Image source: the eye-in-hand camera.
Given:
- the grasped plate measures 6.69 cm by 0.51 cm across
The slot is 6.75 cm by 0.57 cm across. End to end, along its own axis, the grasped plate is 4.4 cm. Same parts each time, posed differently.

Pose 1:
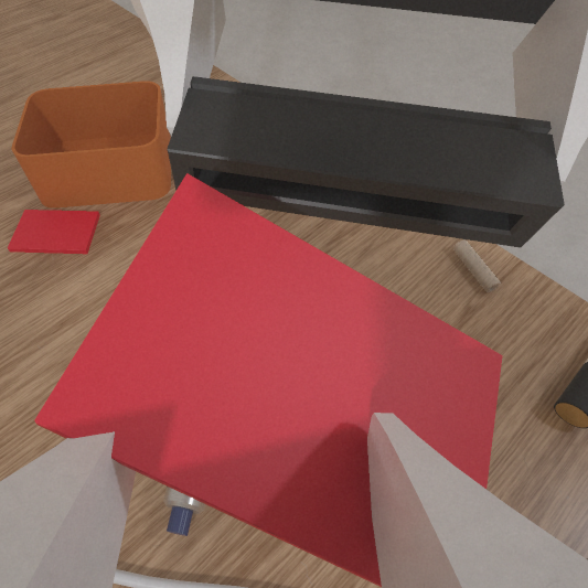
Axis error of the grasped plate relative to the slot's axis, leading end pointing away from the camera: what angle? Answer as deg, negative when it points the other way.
4

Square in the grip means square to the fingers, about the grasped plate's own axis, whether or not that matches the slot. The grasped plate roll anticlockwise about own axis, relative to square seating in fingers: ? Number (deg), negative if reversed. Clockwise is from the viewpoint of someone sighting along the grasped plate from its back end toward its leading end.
-22

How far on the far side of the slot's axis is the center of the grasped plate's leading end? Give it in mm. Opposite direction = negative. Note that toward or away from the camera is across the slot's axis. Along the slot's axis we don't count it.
-4

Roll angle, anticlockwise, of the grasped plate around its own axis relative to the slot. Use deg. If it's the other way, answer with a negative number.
-20
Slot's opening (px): (350, 201)
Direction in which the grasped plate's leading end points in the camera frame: [0.37, -0.80, 0.47]
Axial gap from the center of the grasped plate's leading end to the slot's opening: 20 mm

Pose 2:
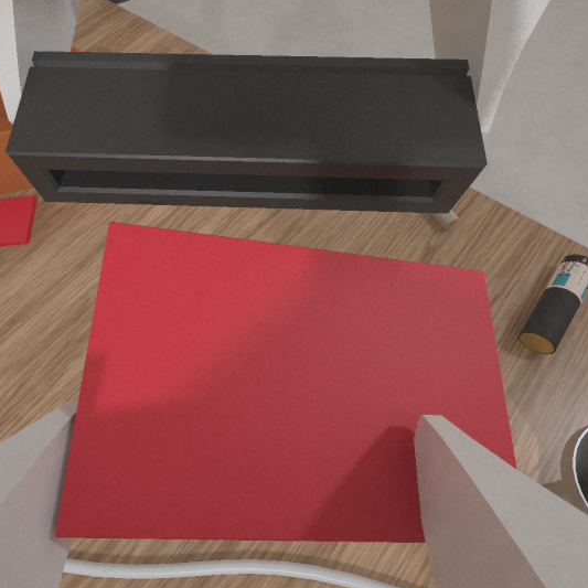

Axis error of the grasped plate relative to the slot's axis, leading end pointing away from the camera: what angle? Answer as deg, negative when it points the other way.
0

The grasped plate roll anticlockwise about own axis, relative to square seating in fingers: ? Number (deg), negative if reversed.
-13

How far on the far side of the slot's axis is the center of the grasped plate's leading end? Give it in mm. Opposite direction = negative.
6

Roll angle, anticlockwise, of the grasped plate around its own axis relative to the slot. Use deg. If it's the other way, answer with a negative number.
-13
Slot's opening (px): (243, 186)
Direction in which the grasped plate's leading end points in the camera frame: [0.04, -0.93, 0.38]
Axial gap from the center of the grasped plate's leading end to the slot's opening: 10 mm
